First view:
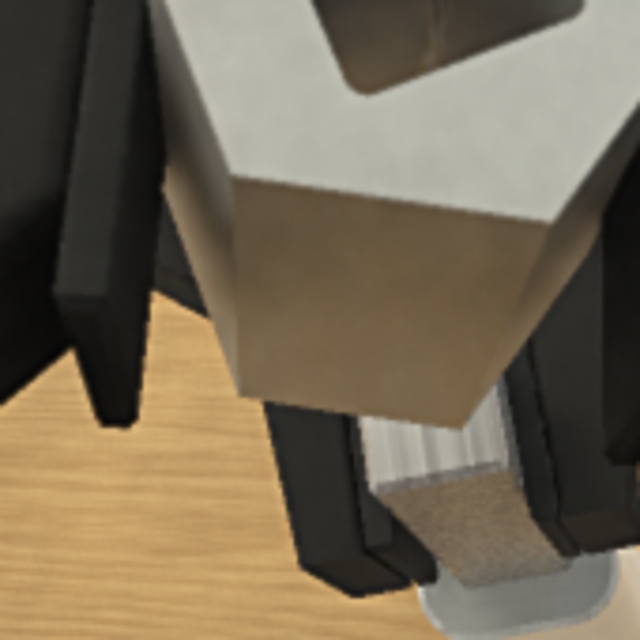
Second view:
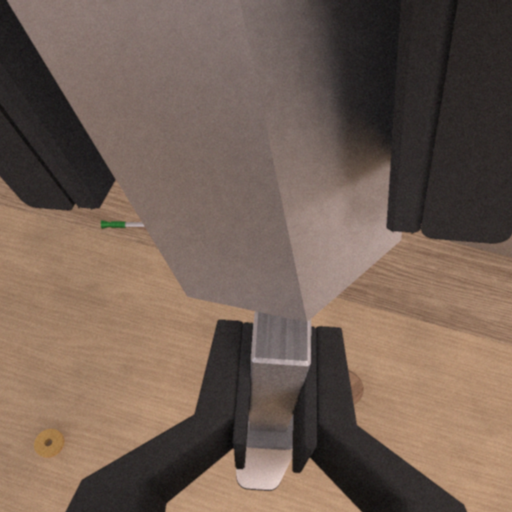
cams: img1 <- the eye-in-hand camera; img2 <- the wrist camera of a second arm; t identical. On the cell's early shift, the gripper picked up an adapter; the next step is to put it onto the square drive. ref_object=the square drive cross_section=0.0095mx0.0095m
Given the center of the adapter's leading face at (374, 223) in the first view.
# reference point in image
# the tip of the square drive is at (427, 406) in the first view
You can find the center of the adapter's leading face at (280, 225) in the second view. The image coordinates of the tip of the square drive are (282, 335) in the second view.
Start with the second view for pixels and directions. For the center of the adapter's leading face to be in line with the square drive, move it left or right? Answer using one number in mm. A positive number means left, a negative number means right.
-2.2
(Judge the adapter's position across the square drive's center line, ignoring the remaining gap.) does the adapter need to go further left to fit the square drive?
no
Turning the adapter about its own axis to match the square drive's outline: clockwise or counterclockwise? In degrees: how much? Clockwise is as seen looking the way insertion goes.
14 degrees clockwise
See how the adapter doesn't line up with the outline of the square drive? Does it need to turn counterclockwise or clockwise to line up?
clockwise
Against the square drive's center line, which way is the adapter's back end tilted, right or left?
Left
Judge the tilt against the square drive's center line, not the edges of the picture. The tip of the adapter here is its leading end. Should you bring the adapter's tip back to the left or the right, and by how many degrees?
The left, 13°
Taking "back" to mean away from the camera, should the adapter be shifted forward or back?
back
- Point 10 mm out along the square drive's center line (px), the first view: (402, 371)
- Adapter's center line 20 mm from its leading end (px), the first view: (397, 92)
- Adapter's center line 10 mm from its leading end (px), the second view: (261, 141)
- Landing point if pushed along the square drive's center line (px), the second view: (266, 350)
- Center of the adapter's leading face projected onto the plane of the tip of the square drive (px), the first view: (454, 358)
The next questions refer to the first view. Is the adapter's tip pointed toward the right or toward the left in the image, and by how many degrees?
Toward the left, 13°
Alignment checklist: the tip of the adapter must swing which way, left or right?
right
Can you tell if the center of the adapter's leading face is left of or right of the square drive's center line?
Right
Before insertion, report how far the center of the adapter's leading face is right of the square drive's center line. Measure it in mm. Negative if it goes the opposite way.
2.0
